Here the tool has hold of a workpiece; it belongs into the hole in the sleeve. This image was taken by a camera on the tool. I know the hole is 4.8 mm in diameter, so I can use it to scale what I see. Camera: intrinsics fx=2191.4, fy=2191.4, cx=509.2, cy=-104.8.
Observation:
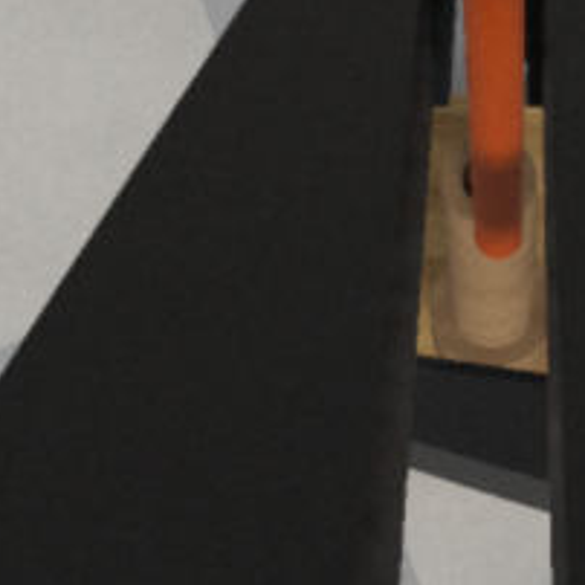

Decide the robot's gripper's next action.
Move the workpiece 0.7 mm left and 6.1 mm away from the camera. Then push it straight in.
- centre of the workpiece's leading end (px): (498, 237)
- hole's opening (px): (489, 178)
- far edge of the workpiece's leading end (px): (498, 214)
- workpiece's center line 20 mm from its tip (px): (496, 142)
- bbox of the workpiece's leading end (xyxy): [473, 214, 522, 260]
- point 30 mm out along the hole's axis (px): (486, 22)
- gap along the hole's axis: 2.0 mm
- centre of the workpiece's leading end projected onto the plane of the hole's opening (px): (498, 246)
